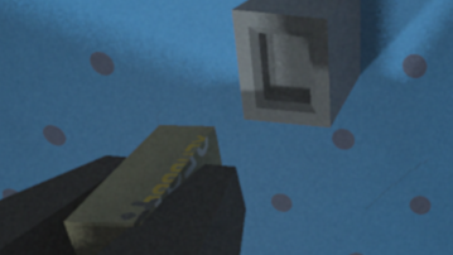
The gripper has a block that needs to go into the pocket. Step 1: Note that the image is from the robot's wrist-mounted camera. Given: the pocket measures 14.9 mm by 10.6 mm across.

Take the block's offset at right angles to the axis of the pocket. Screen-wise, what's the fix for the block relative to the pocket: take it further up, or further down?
Take it further up on the screen.

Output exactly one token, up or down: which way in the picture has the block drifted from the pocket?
down

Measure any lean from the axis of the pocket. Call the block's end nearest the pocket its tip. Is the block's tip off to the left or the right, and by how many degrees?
The left, 5°

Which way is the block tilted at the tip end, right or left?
Left

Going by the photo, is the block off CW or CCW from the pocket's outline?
It's off 2° CCW.

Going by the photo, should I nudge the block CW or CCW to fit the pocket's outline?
Nudge it 2° CW.

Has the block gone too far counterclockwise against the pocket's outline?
Yes

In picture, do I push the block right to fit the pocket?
Yes

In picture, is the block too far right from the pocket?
No

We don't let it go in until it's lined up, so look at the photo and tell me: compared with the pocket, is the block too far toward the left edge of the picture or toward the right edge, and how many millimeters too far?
Toward the left edge, 10 mm
